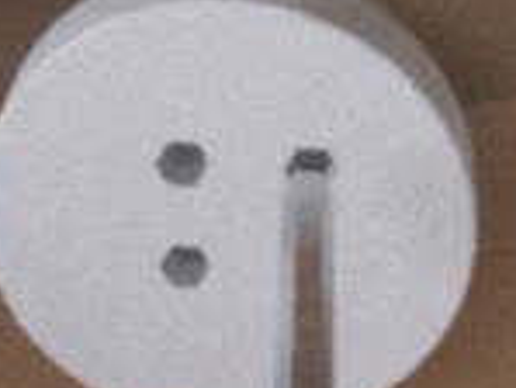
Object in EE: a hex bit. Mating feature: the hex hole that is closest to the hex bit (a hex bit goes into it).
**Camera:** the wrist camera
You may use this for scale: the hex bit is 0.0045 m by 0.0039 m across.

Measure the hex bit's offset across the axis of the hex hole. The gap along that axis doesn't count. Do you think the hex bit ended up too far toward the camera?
Yes
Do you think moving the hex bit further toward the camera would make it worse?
Yes
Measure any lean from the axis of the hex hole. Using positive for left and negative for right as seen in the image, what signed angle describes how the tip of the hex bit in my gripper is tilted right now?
2°
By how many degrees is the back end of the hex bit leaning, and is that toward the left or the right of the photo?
2°, toward the right.
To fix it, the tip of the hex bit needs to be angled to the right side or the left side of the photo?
It needs to be angled to the right side.
